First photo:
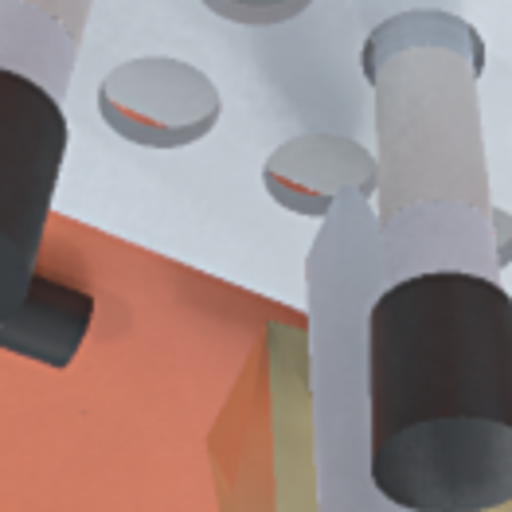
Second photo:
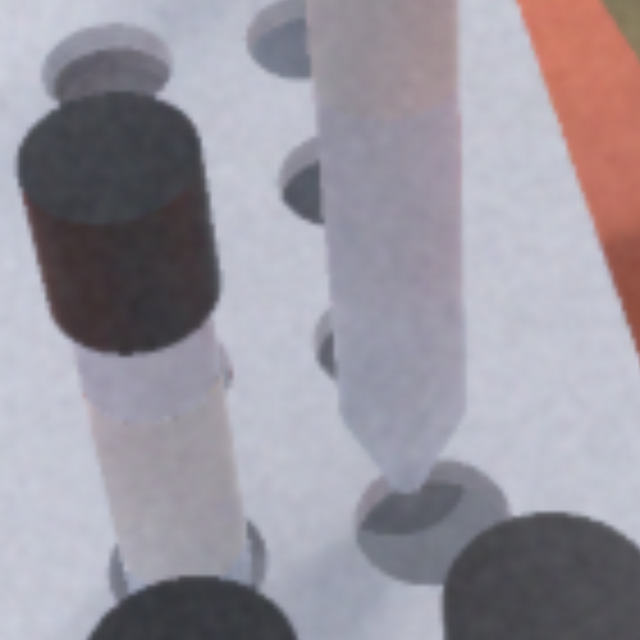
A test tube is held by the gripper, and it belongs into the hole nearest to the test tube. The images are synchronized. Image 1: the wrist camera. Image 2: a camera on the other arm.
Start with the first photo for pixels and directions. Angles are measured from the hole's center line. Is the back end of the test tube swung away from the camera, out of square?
Yes
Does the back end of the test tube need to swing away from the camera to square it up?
No
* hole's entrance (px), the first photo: (320, 176)
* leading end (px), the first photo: (347, 192)
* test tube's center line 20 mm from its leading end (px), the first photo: (361, 351)
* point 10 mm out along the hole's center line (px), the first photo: (319, 244)
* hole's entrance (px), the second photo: (432, 520)
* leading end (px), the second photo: (407, 481)
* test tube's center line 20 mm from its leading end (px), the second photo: (397, 303)
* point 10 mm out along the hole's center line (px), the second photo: (428, 446)
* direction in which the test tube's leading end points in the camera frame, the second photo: [0.03, 0.71, 0.70]
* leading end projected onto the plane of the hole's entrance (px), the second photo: (408, 499)
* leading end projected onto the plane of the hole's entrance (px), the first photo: (347, 176)
